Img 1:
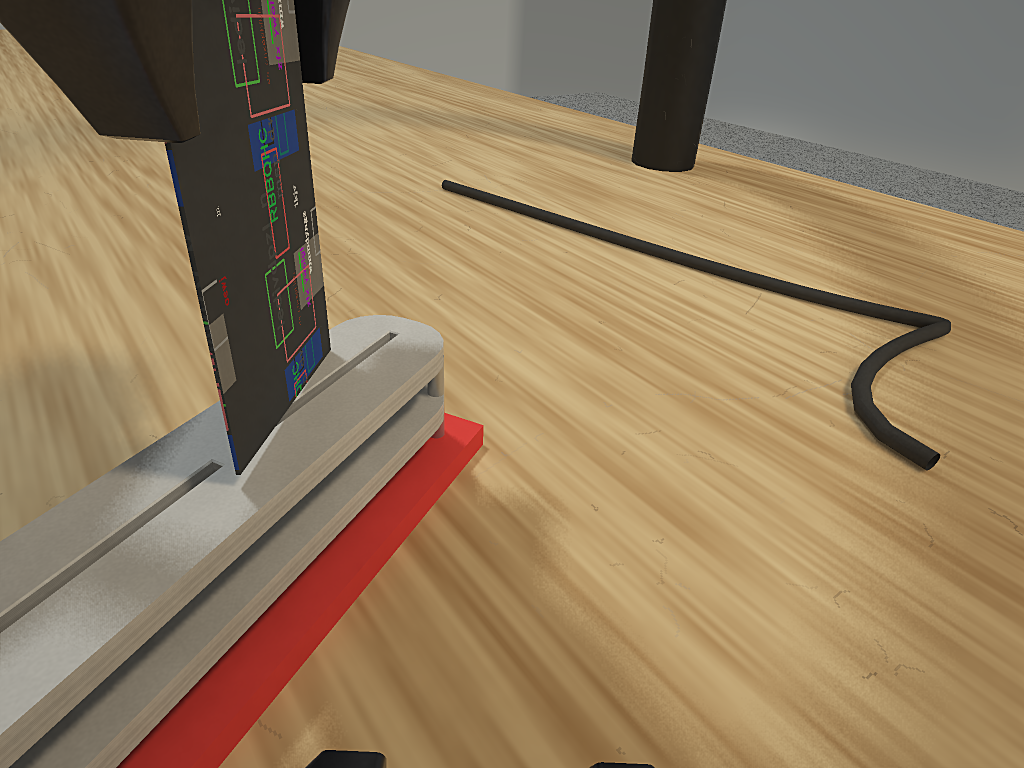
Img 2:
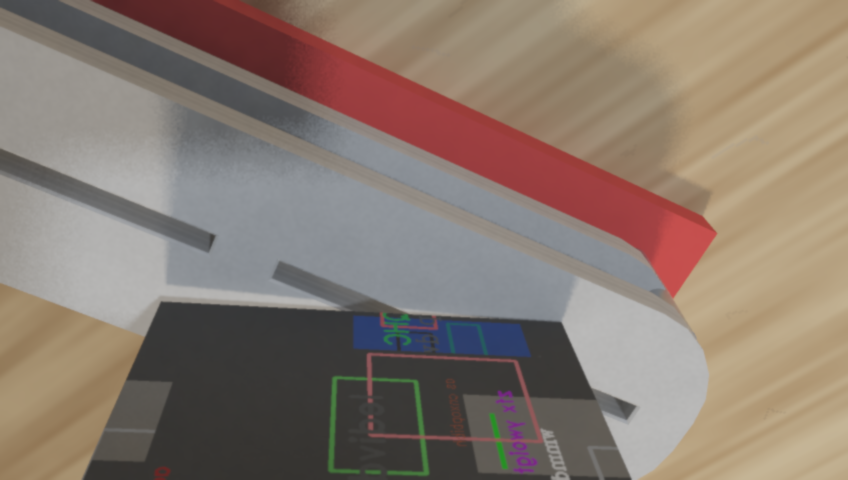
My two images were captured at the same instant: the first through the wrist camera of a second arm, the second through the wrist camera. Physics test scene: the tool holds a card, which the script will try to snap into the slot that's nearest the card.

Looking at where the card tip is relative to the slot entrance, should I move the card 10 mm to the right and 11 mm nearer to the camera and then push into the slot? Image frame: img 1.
No. That move goes the wrong way. Tilt the card's rear end 2.7° nearer to the camera, pivoting on its tip. Roll it 19.9° clockwise, as seen from its rear end. Shift the card 10 mm to the right and 11 mm further from the camera. Then slide it straight in.
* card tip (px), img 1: (291, 403)
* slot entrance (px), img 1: (331, 378)
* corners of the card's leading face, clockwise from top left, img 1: (326, 352), (329, 352), (243, 471), (239, 471)
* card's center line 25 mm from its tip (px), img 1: (276, 303)
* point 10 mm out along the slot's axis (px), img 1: (327, 343)
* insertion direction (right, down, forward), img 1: [-0.05, 0.84, 0.54]
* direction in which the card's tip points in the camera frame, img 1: [-0.05, 0.86, 0.50]
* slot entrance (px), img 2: (462, 346)
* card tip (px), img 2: (365, 314)
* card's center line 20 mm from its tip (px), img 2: (367, 400)
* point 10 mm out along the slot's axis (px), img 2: (467, 387)
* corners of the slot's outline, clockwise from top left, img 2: (278, 262), (637, 407), (627, 422), (271, 279)
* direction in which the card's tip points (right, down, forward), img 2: [-0.07, -0.41, 0.91]
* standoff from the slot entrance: 1 mm
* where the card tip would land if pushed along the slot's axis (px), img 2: (366, 308)
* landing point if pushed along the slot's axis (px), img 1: (291, 408)
